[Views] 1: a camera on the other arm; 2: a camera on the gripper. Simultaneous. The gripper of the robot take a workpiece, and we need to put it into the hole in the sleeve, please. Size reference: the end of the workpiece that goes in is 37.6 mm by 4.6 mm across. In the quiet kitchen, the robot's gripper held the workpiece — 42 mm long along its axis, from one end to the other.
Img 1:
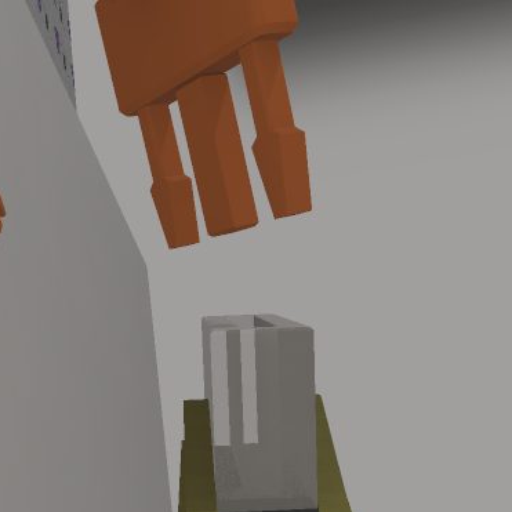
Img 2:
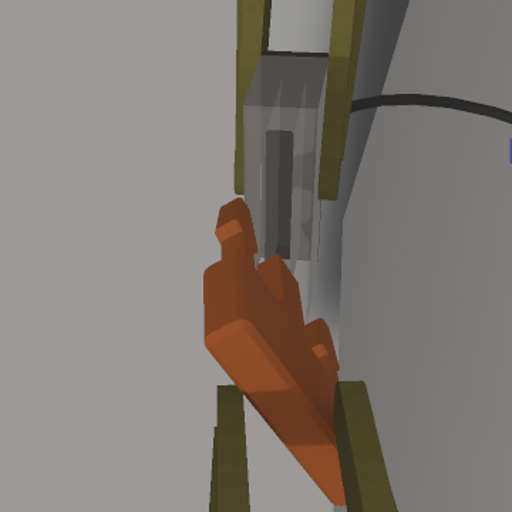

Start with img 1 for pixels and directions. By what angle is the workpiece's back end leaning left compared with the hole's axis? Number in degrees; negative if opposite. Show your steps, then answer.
Leading end at [233, 231]
30 mm back along its center line: [188, 28]
If it were straight, that would be at [226, 24]
The difference has a component of 37.8 px left
At about 6.78 px/mm, that's 37.8 / 6.78 = 5.6 mm
Its back end leans asin(5.6 / 30) = 11° that way, so its leading end points right
Final answer: 11

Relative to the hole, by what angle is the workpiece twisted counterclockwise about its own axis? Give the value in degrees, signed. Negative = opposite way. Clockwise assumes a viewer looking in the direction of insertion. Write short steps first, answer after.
Across its leading end, its midline runs from [221, 234] to [245, 229]
Matched to the hole, that would run from [219, 235] to [248, 228]
So it's rolled about 31° counterclockwise
Final answer: 31

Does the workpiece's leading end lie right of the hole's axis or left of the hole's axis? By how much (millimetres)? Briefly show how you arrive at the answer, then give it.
Leading end at [233, 231], hole at [247, 320]
Gap along the axis ≈ 13.5 mm
Pushed straight in, it lands at [236, 320]
Its miss has a component of 11.1 px left
Scale that way ≈ 6.49 px/mm
Offset = 11.1 / 6.49 = 1.7 mm
Final answer: 1.7 mm left

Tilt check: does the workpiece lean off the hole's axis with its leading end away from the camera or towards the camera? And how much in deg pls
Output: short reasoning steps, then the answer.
If it were straight, the workpiece would be seen about 93° from end-on
It's seen about 92° from end-on
Its back end leans 93 - 92 = 1° towards the camera, so its leading end points away from the camera
Final answer: 1 degree away

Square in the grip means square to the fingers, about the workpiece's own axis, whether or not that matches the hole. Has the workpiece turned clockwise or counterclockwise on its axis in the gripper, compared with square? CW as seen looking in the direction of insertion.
Counterclockwise

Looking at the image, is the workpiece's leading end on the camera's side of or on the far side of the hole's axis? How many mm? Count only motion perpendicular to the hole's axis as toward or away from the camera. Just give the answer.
1.9 mm to the far side

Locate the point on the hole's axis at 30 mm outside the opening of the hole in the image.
[241, 117]

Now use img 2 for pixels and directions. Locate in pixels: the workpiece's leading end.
[277, 272]

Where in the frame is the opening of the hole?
[277, 224]

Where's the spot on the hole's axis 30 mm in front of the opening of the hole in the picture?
[256, 316]

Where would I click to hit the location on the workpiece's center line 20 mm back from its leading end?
[285, 338]

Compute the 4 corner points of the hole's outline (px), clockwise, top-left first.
[265, 129], [293, 131], [288, 306], [264, 304]

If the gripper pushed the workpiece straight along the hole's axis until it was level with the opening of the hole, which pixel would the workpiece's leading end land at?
[285, 234]

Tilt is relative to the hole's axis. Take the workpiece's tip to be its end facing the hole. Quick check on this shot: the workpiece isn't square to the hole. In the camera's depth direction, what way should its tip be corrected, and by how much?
Toward the camera, 2°

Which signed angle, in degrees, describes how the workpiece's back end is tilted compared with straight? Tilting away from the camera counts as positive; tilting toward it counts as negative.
-2°
